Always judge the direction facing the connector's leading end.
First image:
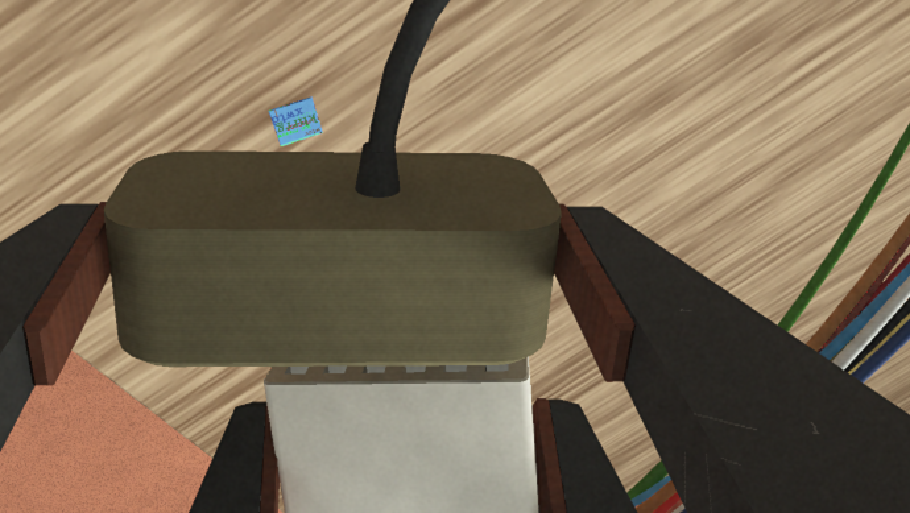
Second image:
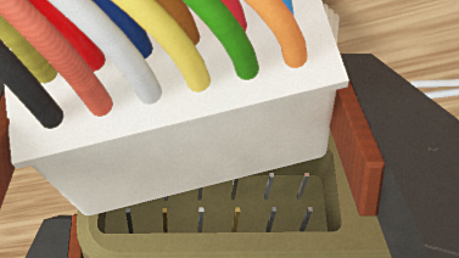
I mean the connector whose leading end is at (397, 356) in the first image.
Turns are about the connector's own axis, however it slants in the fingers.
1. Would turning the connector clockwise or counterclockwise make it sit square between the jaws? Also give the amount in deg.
counterclockwise, 12 degrees
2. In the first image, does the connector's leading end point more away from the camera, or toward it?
toward
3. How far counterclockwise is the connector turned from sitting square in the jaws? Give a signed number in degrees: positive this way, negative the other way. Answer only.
-12
